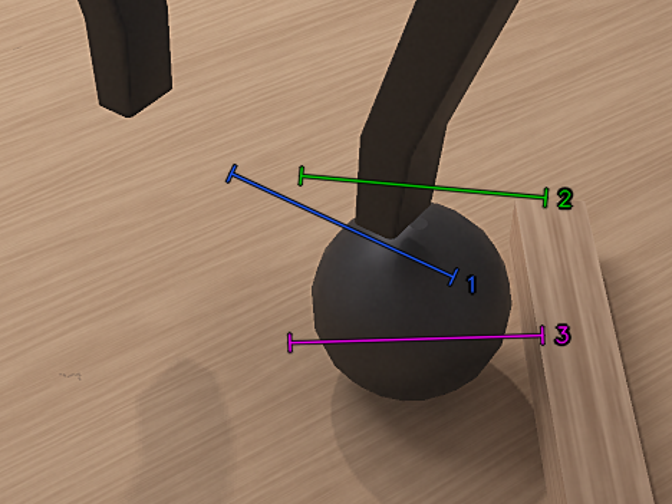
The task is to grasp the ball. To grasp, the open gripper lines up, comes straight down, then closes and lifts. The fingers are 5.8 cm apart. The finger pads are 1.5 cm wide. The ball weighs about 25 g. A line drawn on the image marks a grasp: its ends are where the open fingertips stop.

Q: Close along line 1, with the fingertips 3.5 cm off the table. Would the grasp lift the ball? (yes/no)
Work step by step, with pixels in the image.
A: Open fingertips: (231, 173) and (453, 277)
Way in: a finger hits the ball at (457, 258).
Answer: no
